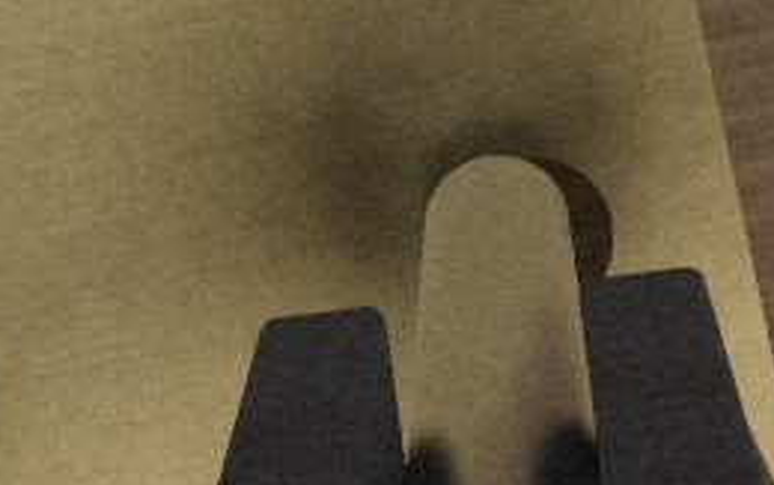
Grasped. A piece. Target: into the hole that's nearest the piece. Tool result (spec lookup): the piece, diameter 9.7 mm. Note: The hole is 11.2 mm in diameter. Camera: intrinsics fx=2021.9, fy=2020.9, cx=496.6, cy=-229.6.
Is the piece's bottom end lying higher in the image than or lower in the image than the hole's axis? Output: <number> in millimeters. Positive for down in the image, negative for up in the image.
-2.3
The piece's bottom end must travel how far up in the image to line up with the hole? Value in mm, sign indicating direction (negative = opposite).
-2.3
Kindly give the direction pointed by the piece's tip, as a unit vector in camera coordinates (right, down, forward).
[-0.01, -0.12, 0.99]
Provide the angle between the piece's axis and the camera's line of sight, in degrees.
20 deg
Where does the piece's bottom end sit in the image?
(497, 225)
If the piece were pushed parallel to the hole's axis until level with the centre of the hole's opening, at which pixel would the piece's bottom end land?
(494, 205)
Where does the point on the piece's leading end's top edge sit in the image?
(497, 155)
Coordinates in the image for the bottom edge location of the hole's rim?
(534, 318)
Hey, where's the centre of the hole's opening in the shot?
(534, 237)
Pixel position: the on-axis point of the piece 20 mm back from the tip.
(500, 346)
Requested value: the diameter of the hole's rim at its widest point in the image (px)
161 px
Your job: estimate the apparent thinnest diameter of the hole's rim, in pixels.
158 px
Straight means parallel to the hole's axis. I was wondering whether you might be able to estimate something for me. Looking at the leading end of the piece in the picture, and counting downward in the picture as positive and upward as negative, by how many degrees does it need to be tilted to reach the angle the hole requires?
+7°
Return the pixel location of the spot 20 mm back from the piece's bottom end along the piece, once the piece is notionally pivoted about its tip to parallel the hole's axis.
(508, 302)
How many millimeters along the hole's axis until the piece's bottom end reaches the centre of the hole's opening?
Can't tell exactly from nearly end-on: about 0 to 11 mm. A side view would settle it.
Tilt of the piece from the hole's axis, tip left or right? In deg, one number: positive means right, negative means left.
1
